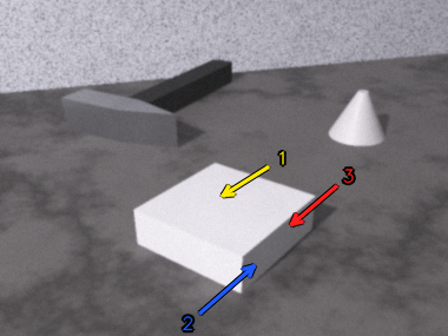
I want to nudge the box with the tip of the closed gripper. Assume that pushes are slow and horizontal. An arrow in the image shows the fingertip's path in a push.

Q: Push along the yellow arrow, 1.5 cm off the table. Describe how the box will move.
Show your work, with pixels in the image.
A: The push goes from [267, 167] to [223, 195].
In the image, it goes mostly left.
The center of mass is at [226, 219].
The push's line passes above the center of mass.
Pushing left, above the center of mass, turns it counterclockwise.
Answer: It slides, and turns counterclockwise by about 20° (seen from above).
